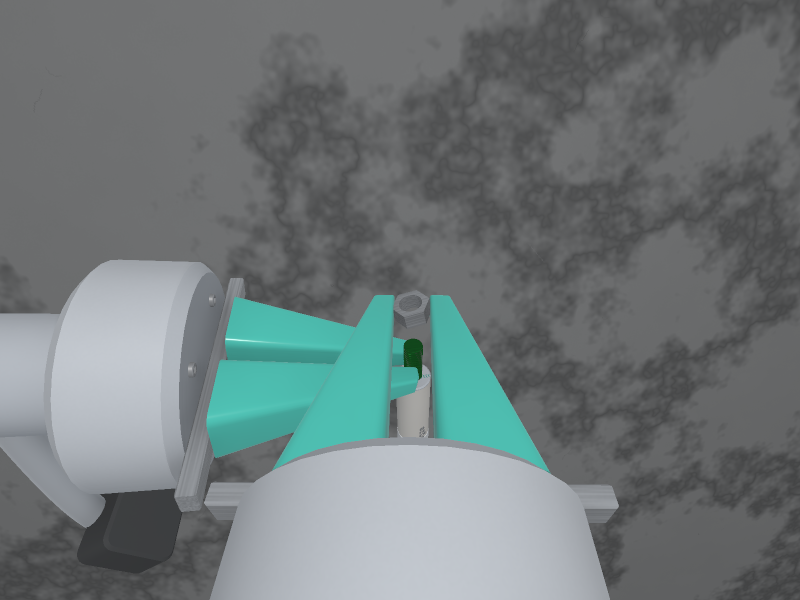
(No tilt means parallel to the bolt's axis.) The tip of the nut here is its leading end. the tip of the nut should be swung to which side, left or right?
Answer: left
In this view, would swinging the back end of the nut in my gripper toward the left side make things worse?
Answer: Yes
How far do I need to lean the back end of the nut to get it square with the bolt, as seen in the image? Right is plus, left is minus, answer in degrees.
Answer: 10°
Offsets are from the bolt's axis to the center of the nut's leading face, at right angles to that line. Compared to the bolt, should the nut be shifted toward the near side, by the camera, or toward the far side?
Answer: Toward the near side, 4 mm.
